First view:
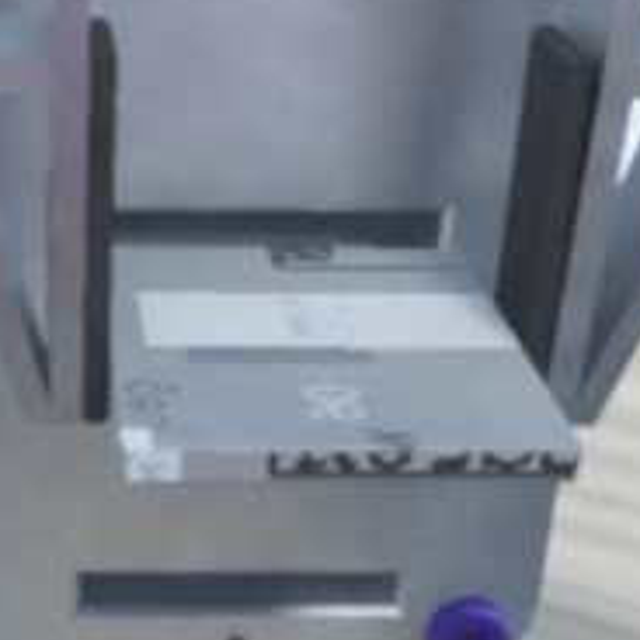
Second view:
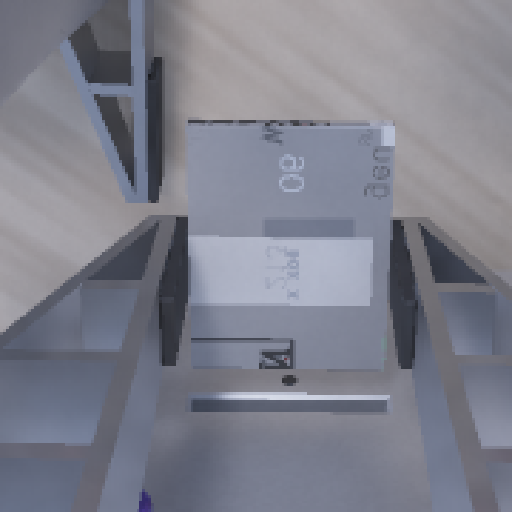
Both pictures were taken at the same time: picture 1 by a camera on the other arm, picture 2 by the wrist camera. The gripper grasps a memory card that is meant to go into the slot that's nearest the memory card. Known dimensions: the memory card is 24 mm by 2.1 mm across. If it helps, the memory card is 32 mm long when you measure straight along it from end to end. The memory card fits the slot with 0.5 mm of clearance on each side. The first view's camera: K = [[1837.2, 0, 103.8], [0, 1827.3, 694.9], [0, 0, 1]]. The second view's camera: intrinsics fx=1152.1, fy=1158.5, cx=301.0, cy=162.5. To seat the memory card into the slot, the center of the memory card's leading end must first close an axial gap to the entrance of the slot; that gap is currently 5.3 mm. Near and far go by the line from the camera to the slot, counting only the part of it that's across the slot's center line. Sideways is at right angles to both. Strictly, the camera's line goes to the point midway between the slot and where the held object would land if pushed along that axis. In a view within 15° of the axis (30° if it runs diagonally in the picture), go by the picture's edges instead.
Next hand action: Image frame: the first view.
It's lined up and straight, so slide it straight in.
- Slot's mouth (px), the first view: (264, 233)
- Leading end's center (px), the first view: (276, 261)
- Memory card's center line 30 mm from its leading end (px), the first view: (347, 449)
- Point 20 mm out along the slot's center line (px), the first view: (304, 338)
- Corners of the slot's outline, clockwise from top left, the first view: (84, 210), (445, 213), (440, 256), (83, 253)
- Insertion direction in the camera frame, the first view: [-0.05, -0.53, 0.85]
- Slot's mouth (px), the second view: (289, 402)
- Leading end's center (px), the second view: (287, 365)
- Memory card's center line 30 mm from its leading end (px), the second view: (290, 139)
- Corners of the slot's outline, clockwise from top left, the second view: (191, 395), (386, 397), (388, 410), (189, 408)
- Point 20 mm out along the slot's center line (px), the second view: (290, 260)
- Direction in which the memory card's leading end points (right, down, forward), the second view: [-0.02, 0.93, 0.37]
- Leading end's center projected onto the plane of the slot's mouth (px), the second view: (287, 401)
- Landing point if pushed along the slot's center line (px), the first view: (267, 236)
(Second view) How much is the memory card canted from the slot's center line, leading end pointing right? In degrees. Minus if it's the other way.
0.0
